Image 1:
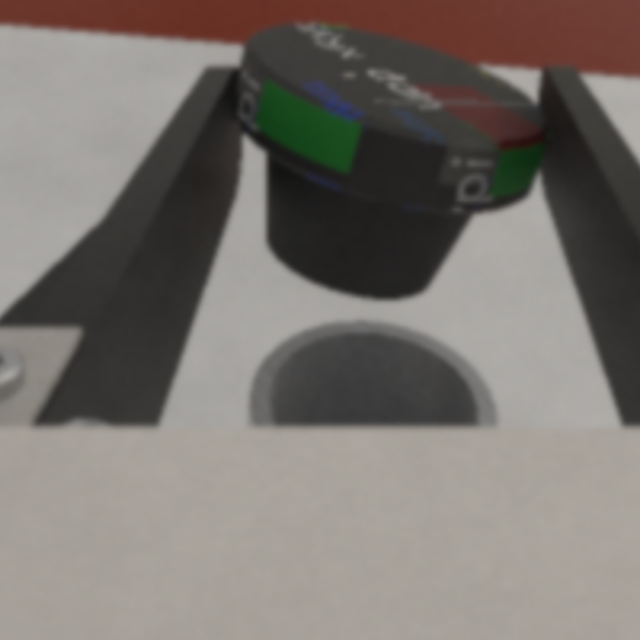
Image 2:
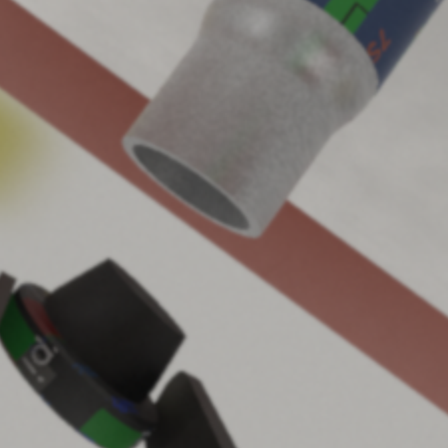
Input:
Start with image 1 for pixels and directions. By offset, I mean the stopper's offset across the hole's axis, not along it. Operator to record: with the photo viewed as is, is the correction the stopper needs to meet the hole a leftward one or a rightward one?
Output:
Rightward
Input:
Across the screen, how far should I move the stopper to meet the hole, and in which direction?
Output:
7.1 mm to the right
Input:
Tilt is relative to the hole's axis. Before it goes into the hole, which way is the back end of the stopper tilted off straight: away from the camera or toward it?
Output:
The back end is tilted 10.2° away from the camera.
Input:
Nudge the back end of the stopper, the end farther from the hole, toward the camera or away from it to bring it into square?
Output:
Toward the camera
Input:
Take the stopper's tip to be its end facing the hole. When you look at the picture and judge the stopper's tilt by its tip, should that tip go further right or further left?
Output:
The tip should go further right.
